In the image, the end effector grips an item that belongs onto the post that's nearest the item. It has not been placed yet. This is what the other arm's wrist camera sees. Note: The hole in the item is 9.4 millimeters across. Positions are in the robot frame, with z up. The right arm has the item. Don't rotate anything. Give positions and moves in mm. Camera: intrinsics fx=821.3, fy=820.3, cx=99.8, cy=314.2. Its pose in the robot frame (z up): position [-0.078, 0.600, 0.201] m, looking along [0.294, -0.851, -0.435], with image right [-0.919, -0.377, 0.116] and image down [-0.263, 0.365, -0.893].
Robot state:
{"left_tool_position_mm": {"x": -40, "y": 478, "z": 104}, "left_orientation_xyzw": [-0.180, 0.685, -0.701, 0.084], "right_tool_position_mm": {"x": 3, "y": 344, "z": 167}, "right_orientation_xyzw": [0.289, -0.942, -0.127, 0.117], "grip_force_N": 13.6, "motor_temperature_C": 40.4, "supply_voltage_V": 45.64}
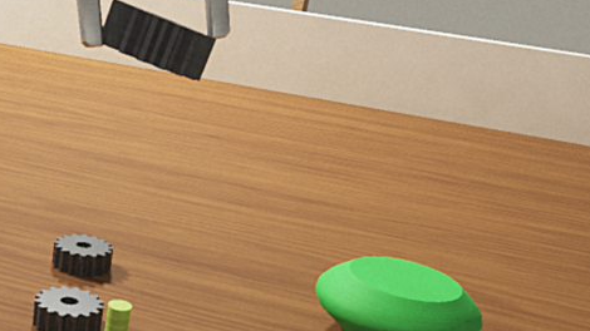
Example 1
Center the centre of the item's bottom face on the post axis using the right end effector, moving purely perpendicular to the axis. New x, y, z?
{"x": 2, "y": 341, "z": 167}
